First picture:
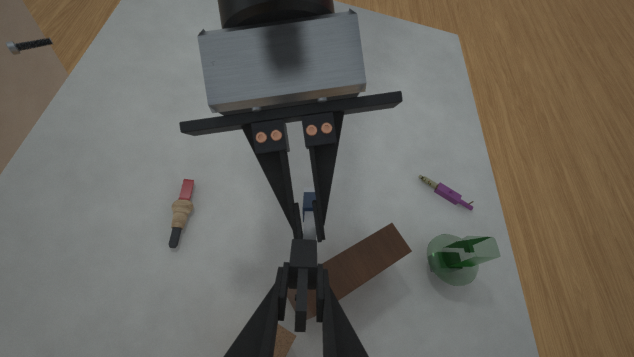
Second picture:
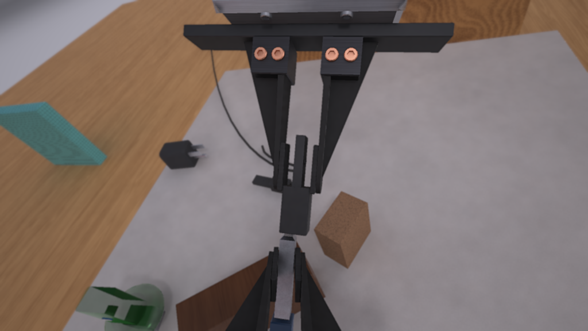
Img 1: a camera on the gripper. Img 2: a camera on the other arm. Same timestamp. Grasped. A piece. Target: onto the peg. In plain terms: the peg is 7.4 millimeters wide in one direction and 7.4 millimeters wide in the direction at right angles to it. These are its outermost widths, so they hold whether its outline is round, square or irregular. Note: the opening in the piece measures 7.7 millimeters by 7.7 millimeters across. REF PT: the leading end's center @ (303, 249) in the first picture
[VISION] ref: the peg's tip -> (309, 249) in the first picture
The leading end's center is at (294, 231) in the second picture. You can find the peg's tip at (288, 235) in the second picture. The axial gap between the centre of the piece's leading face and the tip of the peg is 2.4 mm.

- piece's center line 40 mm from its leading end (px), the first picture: (301, 309)
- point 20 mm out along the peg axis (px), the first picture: (309, 272)
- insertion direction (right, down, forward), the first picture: [-0.01, -0.32, 0.95]
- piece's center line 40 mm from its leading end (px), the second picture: (301, 149)
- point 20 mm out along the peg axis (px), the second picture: (291, 194)
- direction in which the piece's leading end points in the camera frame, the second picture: [-0.08, 1.00, -0.01]
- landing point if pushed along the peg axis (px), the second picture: (294, 236)
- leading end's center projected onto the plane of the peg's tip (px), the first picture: (304, 247)

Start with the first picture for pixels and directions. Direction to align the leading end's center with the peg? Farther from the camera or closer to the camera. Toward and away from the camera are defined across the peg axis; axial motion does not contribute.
farther

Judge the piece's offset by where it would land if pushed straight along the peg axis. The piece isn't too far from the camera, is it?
No, it isn't.

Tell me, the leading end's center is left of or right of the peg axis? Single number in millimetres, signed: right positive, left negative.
-3

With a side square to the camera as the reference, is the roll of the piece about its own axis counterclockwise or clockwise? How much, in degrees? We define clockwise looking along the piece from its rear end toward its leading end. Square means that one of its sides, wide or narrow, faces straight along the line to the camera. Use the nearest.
0°

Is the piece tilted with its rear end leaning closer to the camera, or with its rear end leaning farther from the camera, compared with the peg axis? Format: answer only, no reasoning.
farther
